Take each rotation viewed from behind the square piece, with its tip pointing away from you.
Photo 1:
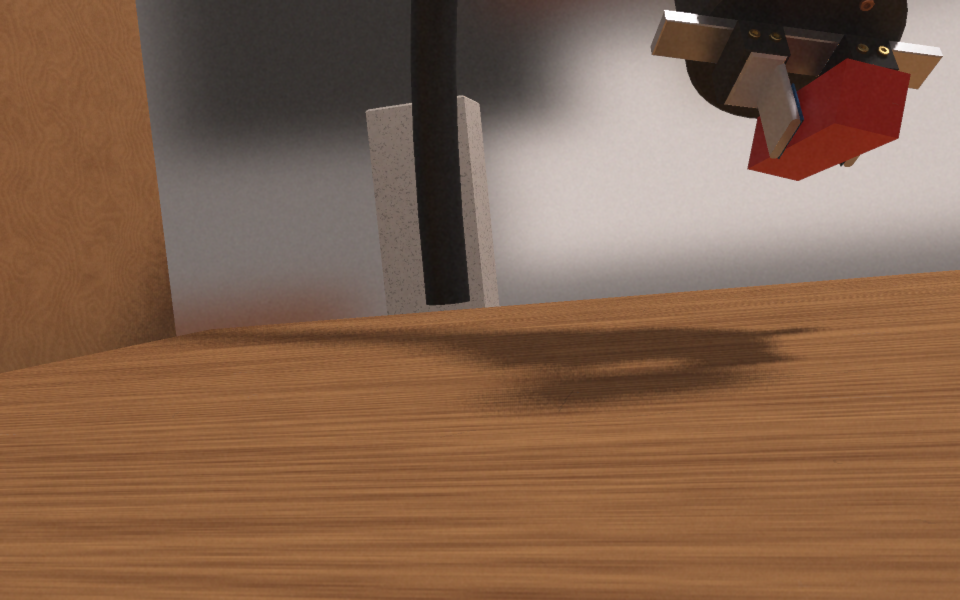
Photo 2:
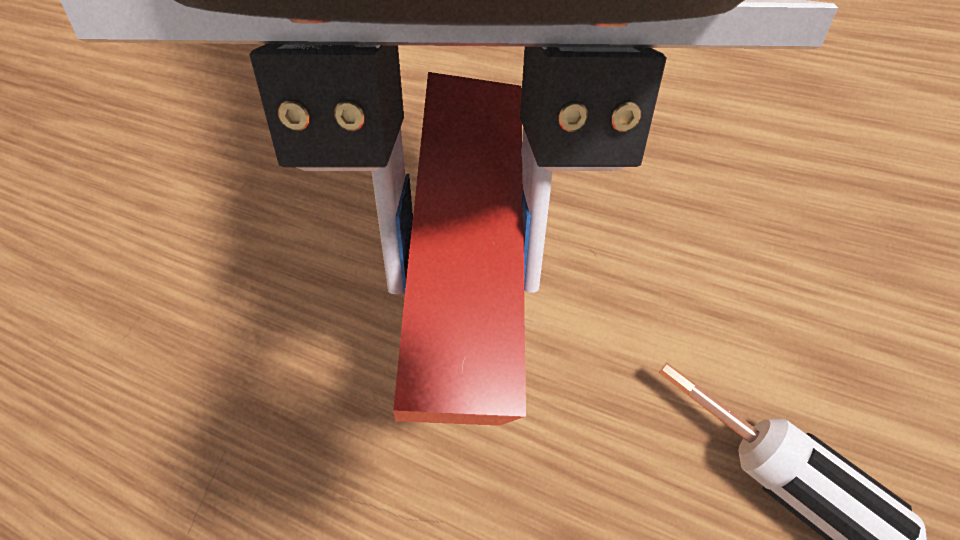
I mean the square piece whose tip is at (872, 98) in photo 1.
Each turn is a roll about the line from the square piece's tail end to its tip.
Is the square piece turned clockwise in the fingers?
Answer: No

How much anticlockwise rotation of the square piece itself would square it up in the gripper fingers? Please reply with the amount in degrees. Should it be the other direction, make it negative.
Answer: -7.4

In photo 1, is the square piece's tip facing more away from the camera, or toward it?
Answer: Toward
